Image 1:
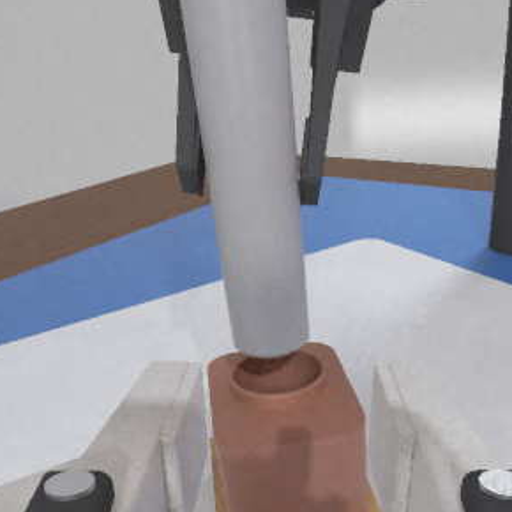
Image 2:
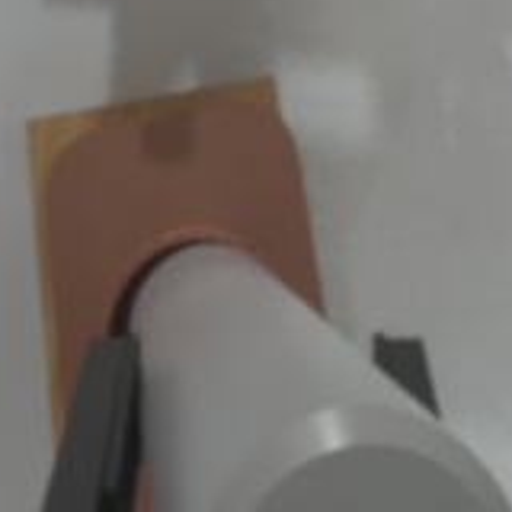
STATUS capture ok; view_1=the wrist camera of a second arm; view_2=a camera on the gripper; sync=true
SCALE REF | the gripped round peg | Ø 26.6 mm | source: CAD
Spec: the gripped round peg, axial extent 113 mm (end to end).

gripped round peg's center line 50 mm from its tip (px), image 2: [246, 403]
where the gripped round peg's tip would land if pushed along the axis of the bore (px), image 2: [199, 315]
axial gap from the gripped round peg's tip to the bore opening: 13 mm
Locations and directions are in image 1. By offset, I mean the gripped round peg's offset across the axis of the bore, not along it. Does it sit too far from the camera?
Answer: No.
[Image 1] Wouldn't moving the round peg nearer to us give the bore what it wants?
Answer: No
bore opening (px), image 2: [196, 337]
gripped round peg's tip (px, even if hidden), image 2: [206, 328]
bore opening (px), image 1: [277, 370]
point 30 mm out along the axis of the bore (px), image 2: [212, 375]
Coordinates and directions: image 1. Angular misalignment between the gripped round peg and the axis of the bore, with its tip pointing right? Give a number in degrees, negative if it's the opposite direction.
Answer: 0
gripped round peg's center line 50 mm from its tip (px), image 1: [254, 191]
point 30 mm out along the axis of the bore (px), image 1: [269, 291]
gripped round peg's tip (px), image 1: [271, 342]
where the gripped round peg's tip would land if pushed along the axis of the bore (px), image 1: [275, 375]
